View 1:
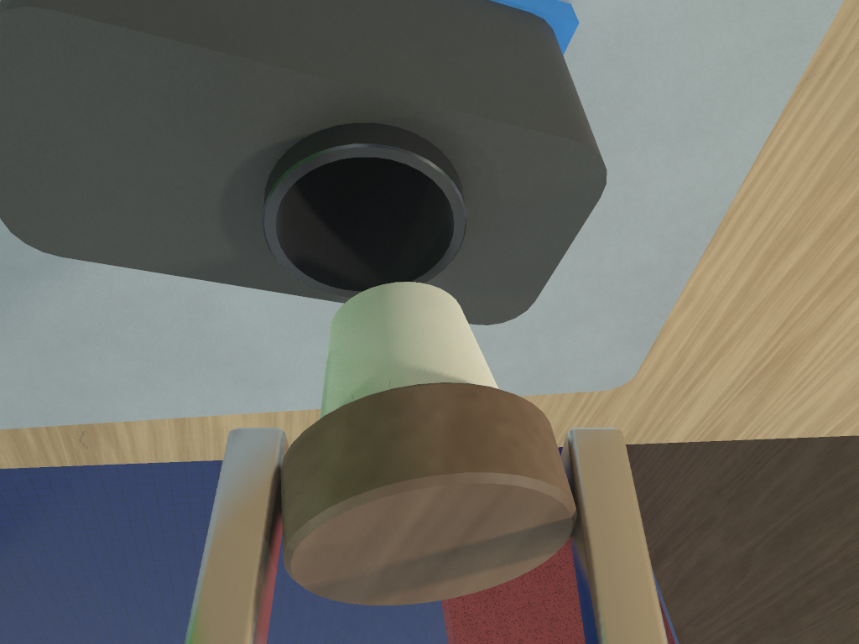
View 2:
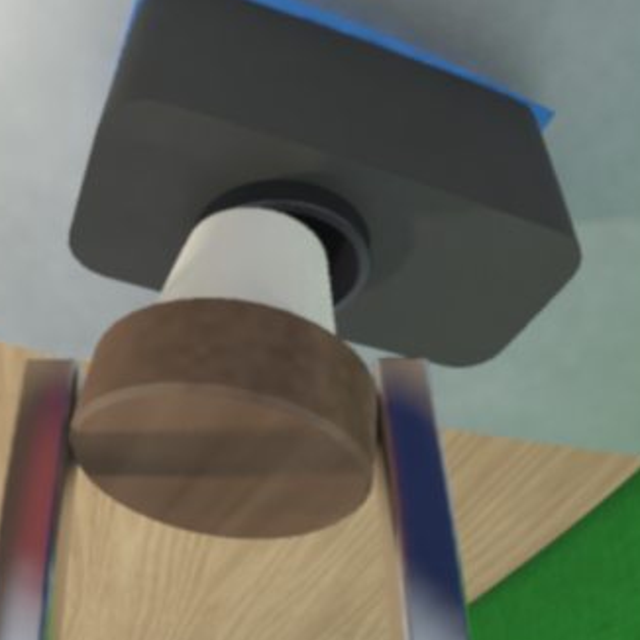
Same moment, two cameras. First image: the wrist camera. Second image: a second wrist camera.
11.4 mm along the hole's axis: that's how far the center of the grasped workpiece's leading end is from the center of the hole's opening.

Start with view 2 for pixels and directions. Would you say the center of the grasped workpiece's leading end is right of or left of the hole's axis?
Left
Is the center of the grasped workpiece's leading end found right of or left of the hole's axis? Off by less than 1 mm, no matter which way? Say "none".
Left
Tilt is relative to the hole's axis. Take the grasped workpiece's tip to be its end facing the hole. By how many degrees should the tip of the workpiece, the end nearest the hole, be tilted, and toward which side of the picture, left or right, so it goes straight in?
4.3° to the left
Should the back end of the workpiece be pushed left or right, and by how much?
Right, 4.3°
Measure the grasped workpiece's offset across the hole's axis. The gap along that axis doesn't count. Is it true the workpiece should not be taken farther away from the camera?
No
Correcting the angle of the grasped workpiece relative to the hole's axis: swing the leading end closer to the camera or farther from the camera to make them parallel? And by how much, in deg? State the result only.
1.4 deg closer
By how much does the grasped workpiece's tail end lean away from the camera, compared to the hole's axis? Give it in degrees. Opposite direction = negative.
-1.4
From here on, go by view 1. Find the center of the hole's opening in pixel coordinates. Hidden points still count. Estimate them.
(365, 230)
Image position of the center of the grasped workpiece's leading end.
(397, 328)
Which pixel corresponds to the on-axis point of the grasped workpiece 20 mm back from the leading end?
(412, 418)
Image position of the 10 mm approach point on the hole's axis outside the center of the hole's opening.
(367, 269)
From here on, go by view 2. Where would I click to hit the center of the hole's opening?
(280, 269)
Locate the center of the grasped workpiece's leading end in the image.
(255, 260)
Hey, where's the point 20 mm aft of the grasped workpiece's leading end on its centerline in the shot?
(240, 349)
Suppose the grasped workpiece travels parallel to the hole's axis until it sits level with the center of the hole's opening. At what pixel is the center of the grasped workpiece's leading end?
(258, 216)
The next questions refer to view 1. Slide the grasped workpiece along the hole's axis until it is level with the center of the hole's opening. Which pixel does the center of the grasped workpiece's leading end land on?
(394, 284)
